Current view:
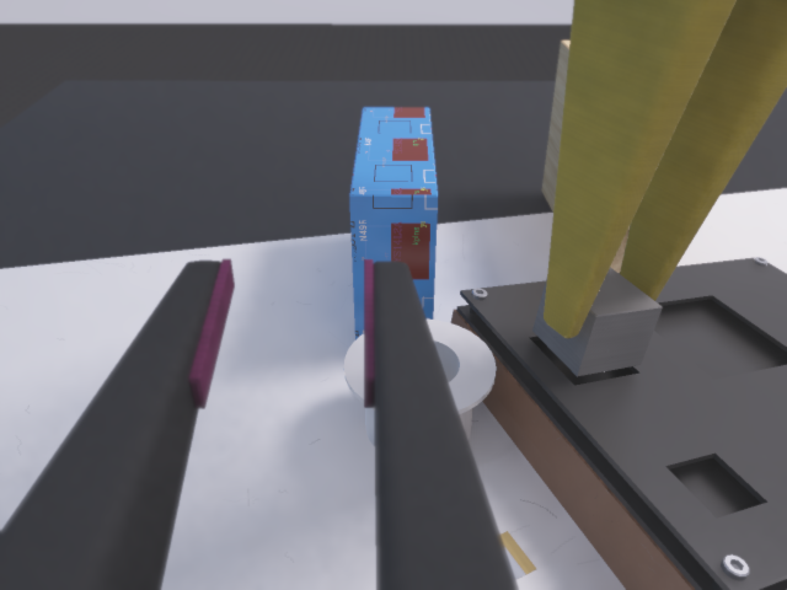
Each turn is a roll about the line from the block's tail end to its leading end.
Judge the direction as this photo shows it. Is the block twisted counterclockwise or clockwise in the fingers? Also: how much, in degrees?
clockwise, 10°
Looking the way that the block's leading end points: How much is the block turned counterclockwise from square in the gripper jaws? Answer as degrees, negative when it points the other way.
-10
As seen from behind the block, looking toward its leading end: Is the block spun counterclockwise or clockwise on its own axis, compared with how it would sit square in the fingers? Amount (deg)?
clockwise, 10°
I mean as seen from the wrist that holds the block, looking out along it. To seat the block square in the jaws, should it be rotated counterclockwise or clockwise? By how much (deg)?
counterclockwise, 10°
